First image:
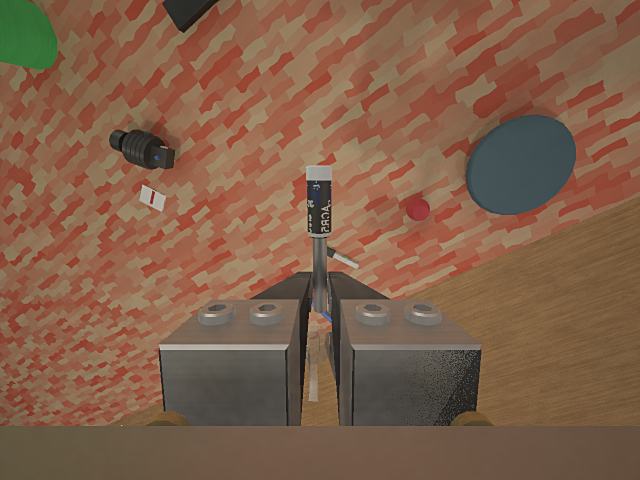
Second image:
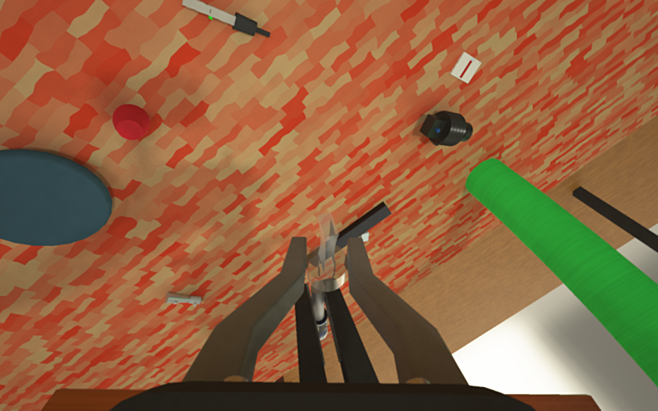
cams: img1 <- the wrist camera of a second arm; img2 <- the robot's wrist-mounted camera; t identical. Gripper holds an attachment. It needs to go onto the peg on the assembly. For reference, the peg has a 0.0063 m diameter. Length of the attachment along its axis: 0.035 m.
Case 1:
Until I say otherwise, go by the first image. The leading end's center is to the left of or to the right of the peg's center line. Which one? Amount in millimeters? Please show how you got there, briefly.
Leading end at (312, 335), peg at (320, 309)
Gap along the axis ≈ 13.3 mm
Pushed straight on, it lands at (312, 310)
Its miss has a component of 7.8 px to the left
Scale that way ≈ 2.11 px/mm
Offset = 7.8 / 2.11 = 3.7 mm
Final answer: 3.7 mm left

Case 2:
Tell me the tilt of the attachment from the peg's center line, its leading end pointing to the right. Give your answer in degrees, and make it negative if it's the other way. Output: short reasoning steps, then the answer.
Leading end at (312, 335)
30 mm back along its center line: (313, 386)
If it were straight, that would be at (313, 386)
The difference has a component of 0.0 px to the left
At about 1.95 px/mm, that's 0.0 / 1.95 = 0.0 mm
Its tail end leans asin(0.0 / 30) = 0° that way
Final answer: 0
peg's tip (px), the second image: (317, 287)
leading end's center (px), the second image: (326, 273)
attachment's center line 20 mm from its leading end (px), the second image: (327, 248)
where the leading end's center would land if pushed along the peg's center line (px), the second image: (326, 286)
